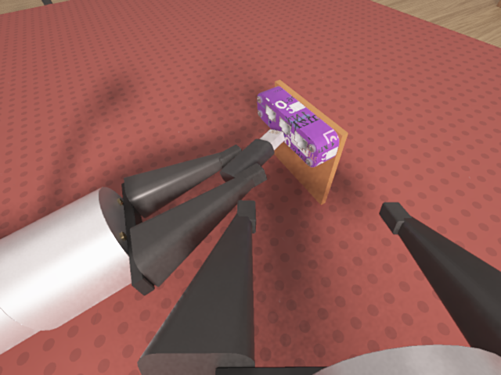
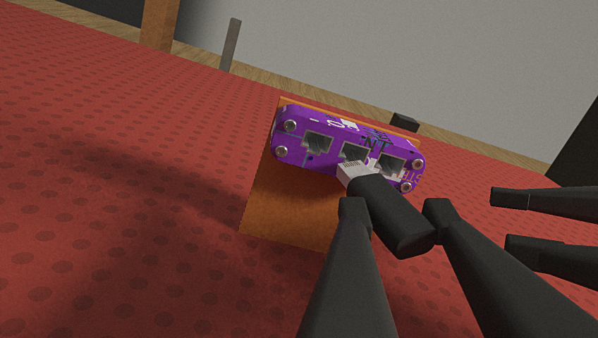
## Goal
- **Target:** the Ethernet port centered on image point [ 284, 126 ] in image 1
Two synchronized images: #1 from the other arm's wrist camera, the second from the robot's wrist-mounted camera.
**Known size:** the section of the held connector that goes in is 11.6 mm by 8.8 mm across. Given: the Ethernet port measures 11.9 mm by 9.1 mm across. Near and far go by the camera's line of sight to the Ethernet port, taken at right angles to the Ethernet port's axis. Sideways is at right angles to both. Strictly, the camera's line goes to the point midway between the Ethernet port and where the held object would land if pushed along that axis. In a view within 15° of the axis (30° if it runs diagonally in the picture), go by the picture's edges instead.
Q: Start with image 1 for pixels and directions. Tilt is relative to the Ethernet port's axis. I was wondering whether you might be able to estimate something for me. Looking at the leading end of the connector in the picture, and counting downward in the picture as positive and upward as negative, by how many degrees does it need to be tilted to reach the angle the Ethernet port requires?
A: +15°
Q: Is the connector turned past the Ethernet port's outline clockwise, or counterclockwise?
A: counterclockwise
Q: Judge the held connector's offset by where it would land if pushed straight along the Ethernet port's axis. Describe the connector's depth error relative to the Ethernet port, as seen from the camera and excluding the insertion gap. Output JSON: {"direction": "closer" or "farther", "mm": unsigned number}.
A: {"direction": "farther", "mm": 5.6}
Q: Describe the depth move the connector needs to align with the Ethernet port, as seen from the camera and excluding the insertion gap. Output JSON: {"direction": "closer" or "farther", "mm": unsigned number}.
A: {"direction": "closer", "mm": 5.6}
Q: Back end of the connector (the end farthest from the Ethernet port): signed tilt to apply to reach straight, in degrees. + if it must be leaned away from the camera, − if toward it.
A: 12°
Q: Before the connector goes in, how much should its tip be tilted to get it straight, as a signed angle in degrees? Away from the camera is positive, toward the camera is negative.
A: -12°
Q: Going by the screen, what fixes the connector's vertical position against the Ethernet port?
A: Bring it higher
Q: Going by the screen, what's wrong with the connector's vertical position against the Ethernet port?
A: It's low
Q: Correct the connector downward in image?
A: No
